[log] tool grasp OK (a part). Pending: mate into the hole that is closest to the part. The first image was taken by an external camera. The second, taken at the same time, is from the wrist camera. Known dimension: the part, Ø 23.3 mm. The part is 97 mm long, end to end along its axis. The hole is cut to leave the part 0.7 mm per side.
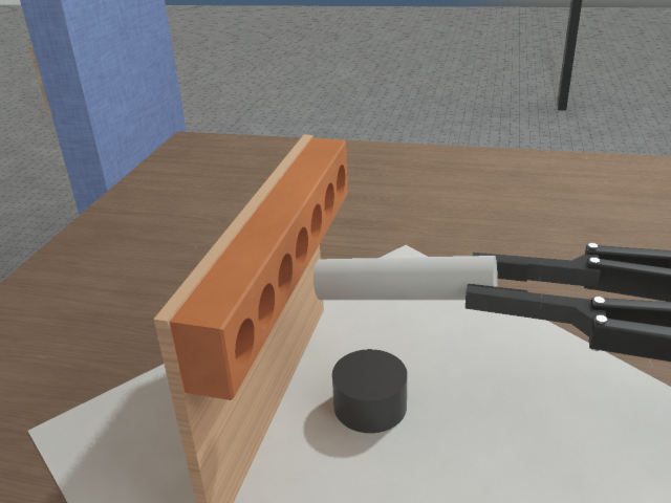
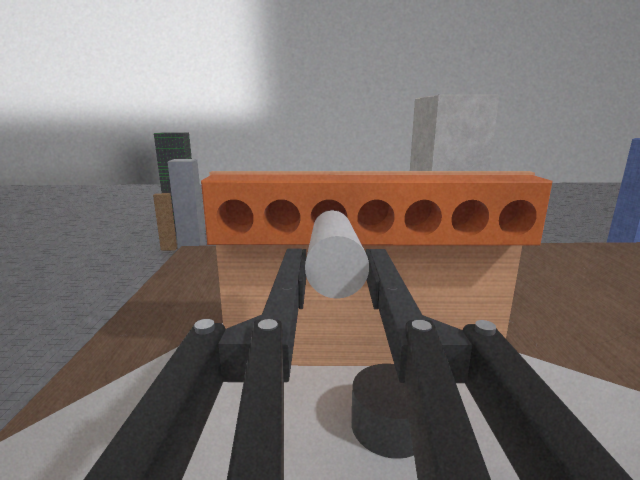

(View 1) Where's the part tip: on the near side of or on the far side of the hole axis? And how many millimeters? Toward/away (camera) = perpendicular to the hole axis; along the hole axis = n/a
2.6 mm to the far side
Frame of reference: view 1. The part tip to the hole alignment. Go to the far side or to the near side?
Near side
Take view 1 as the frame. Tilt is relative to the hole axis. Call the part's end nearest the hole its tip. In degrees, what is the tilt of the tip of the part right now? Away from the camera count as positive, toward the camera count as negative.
+5°
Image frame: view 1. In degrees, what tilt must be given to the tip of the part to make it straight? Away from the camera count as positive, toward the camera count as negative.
-5°
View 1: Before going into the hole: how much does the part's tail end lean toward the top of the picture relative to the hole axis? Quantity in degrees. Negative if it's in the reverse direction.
+7
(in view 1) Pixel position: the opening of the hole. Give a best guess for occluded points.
[285, 274]
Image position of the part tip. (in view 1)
[320, 279]
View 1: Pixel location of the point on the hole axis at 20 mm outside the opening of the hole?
[319, 278]
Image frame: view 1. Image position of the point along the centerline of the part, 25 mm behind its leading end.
[362, 279]
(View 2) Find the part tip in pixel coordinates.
[332, 229]
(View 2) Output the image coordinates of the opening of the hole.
[328, 217]
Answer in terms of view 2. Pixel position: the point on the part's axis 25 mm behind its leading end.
[332, 235]
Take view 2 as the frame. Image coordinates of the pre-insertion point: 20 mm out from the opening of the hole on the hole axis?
[329, 226]
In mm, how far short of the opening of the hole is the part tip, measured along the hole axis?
20.3 mm
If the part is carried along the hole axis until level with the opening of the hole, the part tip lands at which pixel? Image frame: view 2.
[331, 220]
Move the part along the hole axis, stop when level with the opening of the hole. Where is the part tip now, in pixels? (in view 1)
[286, 275]
